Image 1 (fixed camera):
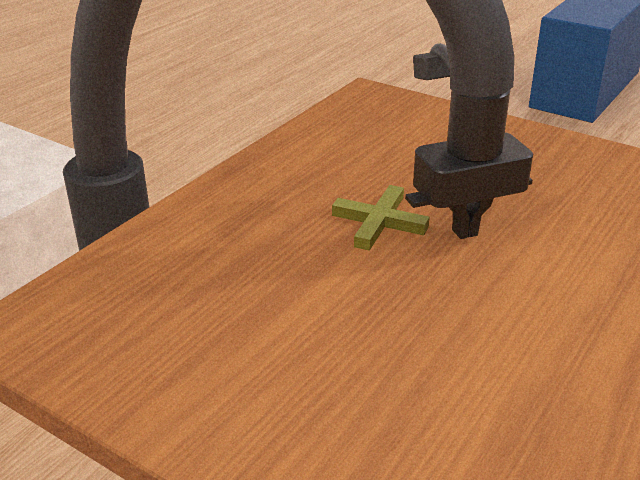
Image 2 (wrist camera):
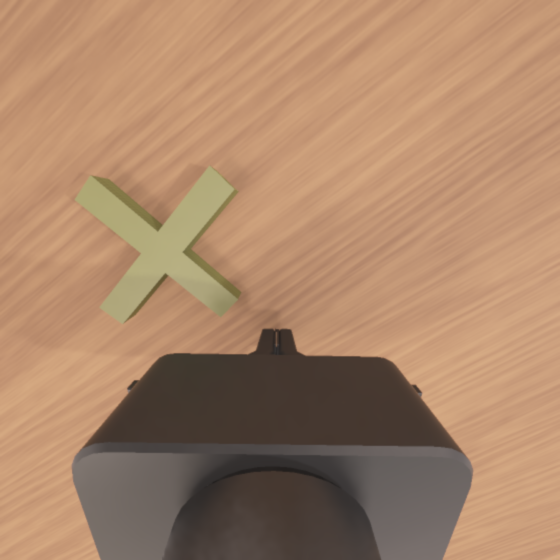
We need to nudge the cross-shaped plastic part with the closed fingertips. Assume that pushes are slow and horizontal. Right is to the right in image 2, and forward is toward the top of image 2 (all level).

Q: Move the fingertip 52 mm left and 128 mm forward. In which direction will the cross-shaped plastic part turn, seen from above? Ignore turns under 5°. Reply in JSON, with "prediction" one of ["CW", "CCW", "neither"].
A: {"prediction": "CCW"}

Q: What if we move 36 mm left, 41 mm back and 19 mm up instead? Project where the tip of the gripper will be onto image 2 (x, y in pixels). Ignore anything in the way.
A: (221, 413)

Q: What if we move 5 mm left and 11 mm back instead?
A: (269, 355)

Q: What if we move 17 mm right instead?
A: (302, 341)

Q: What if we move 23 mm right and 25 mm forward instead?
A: (311, 308)
